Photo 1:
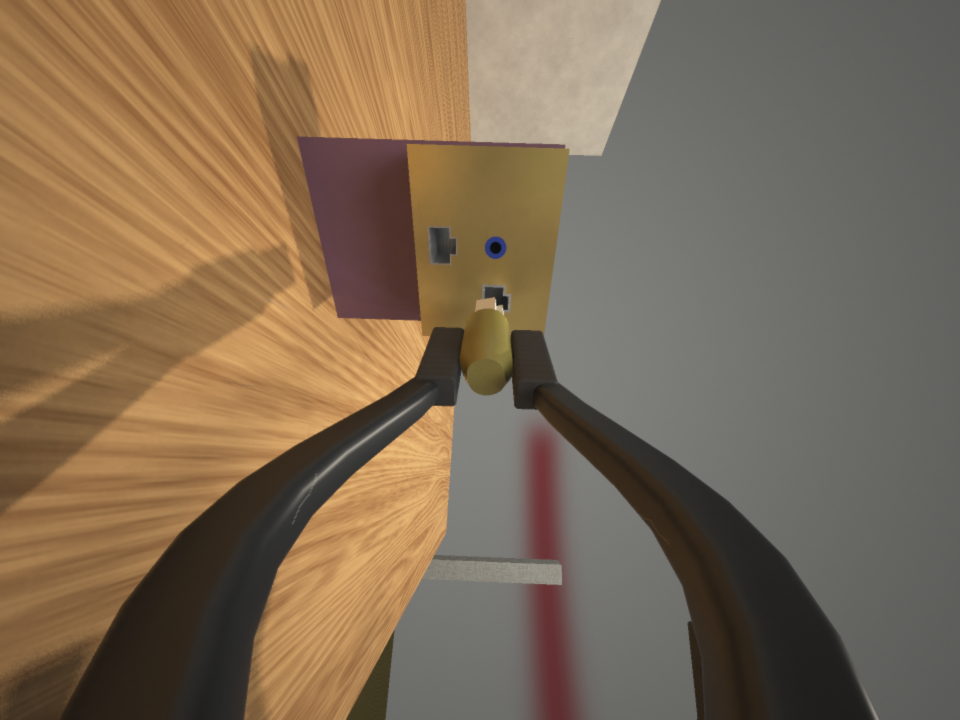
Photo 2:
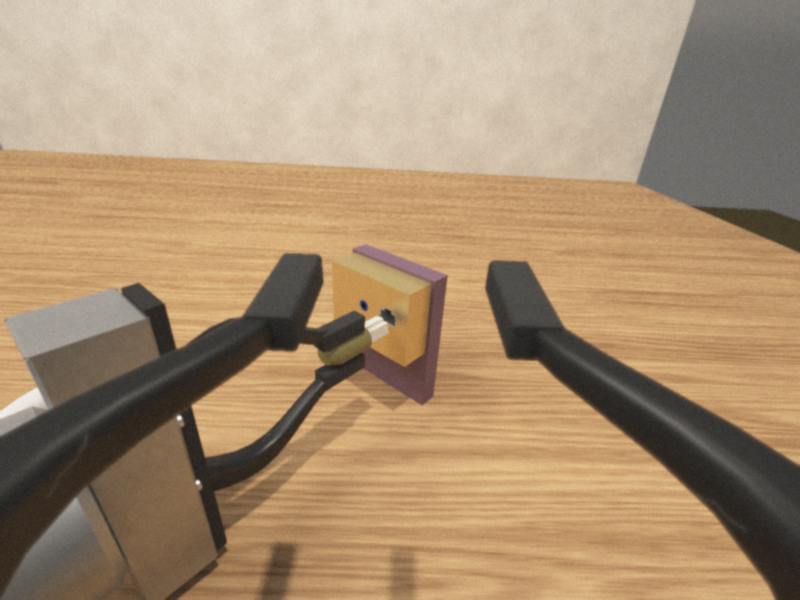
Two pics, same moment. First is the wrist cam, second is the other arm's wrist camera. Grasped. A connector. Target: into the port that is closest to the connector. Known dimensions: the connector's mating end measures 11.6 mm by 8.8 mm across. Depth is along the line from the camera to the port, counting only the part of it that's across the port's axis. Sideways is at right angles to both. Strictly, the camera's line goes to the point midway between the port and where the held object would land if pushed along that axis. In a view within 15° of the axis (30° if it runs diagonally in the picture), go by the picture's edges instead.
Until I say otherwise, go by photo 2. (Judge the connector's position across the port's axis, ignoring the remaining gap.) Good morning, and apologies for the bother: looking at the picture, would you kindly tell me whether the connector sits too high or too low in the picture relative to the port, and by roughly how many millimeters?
Too low, by 2.3 mm

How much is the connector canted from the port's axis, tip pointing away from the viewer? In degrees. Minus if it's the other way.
0.1

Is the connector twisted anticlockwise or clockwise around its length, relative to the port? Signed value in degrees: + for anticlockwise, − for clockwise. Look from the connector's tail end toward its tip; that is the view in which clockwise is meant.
11.3

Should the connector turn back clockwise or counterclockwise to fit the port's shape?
clockwise

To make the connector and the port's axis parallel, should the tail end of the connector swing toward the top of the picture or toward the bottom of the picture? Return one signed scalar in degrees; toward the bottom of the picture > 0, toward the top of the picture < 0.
0.0
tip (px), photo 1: (488,313)
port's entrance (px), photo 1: (493,302)
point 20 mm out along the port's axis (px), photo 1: (493,324)
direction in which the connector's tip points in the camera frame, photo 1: [0.03, -0.52, 0.86]
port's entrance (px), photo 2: (387,317)
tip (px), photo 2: (380,325)
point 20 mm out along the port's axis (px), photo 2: (363,330)
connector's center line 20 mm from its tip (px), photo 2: (355,339)
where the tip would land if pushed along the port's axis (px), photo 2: (389,321)
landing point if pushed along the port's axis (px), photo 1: (488,306)

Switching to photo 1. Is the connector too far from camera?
Yes
